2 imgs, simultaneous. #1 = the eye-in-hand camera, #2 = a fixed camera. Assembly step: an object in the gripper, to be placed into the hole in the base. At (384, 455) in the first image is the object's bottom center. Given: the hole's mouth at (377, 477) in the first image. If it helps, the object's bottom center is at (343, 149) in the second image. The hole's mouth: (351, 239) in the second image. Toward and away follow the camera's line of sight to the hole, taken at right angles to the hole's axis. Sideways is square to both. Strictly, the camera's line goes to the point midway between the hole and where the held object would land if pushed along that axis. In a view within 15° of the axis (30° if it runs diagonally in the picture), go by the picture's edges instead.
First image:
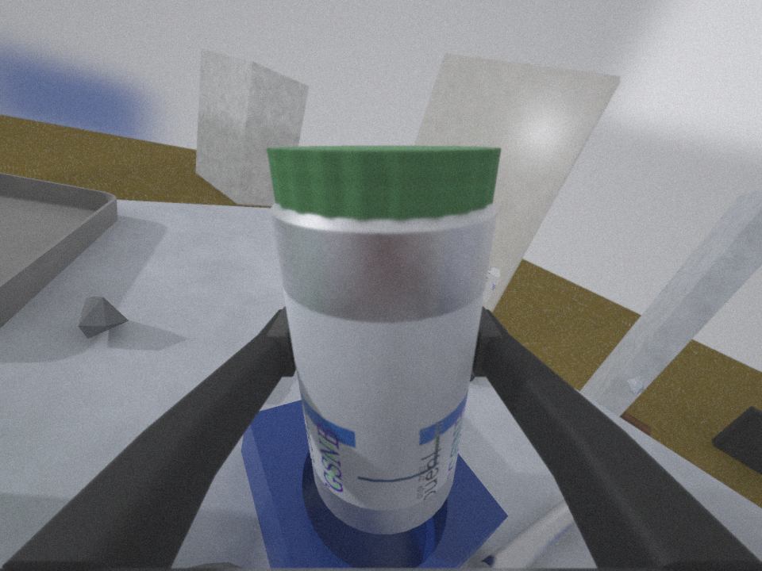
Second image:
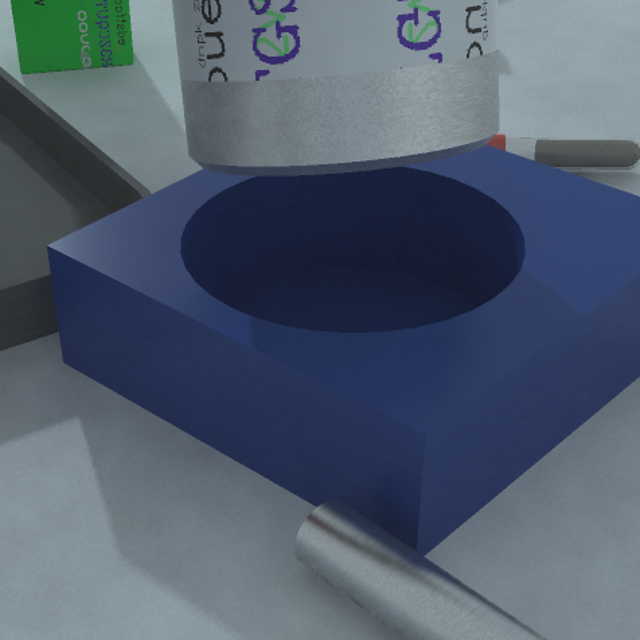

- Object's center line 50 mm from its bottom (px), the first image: (384, 365)
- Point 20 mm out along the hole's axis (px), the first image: (391, 450)
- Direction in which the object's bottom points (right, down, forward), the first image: [0.00, 0.90, 0.44]
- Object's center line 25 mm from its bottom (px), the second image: (334, 12)
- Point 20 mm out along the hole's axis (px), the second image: (354, 145)
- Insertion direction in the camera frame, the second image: [0.03, 0.77, 0.64]
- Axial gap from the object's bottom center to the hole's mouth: 18 mm
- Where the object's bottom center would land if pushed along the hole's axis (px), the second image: (341, 233)
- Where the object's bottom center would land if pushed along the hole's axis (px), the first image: (372, 479)
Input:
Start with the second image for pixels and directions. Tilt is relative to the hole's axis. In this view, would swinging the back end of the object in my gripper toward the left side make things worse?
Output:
Yes
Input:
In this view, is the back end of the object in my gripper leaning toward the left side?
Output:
Yes
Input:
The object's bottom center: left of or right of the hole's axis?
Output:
Left
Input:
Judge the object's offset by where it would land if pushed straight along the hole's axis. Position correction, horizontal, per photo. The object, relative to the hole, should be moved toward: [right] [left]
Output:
Right
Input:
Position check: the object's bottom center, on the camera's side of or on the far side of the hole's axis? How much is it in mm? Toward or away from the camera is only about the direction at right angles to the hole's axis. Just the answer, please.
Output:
Far side, 2 mm
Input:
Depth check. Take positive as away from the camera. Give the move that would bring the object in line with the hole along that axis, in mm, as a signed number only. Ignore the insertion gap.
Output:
-2
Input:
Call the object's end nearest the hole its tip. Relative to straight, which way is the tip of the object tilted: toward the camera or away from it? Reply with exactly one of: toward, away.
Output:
toward
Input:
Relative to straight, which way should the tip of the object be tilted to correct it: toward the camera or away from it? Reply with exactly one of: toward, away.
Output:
away
